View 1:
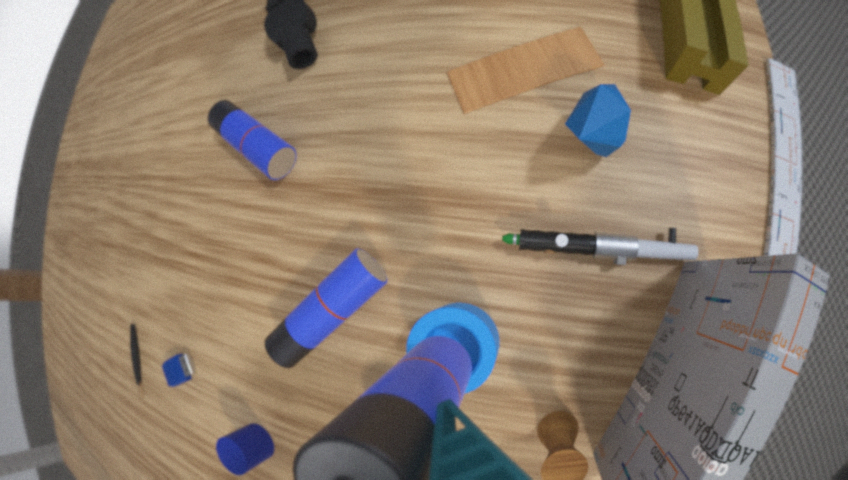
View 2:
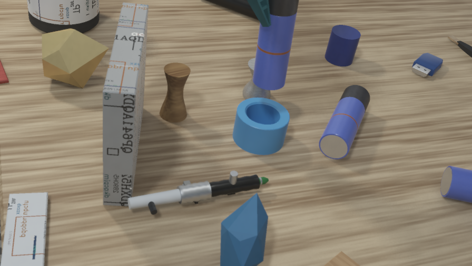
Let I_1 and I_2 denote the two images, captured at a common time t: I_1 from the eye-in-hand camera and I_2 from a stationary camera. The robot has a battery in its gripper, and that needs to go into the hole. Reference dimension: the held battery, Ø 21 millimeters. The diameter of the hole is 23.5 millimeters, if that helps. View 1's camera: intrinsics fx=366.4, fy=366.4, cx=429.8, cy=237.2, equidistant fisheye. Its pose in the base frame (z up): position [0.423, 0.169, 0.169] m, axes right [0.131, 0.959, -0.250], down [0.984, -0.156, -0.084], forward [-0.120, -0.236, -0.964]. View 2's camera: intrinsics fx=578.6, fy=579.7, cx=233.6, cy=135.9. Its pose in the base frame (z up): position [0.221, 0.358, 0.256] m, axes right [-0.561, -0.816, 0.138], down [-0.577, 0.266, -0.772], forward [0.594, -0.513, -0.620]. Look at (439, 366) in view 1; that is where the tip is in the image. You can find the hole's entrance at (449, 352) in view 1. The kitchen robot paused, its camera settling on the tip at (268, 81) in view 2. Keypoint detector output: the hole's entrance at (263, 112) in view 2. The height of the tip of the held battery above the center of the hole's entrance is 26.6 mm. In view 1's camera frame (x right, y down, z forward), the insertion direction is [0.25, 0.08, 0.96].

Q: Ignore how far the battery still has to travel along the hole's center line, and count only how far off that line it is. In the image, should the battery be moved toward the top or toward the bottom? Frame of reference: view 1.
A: Bottom

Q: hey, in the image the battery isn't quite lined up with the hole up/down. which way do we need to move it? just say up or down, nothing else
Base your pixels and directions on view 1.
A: down

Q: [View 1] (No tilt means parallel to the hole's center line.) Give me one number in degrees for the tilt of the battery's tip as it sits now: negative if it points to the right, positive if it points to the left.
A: +2°

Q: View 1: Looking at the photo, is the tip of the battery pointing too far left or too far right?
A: It's pointing too far left.

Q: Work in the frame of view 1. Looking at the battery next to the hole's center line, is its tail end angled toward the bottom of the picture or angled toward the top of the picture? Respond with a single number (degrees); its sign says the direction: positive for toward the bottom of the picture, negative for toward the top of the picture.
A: 3
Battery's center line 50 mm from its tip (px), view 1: (390, 438)
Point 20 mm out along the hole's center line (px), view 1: (438, 365)
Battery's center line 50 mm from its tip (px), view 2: (279, 10)
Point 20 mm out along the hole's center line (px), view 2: (268, 88)
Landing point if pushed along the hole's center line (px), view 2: (261, 114)
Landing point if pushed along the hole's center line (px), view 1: (455, 349)

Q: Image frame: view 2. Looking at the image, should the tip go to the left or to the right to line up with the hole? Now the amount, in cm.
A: Right, 0.09 cm

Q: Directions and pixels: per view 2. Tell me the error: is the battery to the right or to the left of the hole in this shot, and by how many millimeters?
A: To the left, 0.9 millimeters
